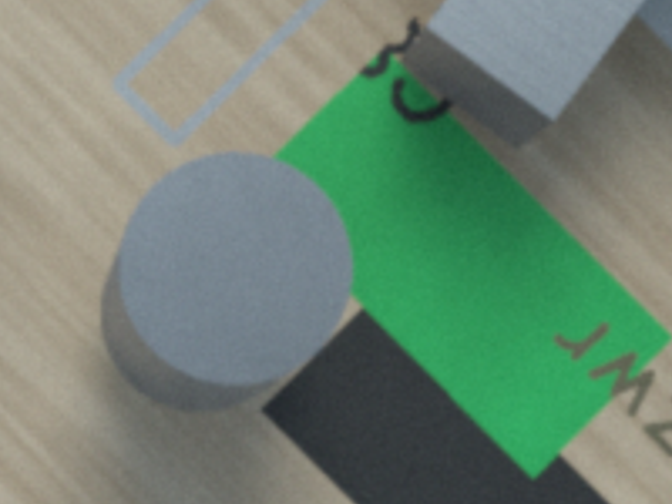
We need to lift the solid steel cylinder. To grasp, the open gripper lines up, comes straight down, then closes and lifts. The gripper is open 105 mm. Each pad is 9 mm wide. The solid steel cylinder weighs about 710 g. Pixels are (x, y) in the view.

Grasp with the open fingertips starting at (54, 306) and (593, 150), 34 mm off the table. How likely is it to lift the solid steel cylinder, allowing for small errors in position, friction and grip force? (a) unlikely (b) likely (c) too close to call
b
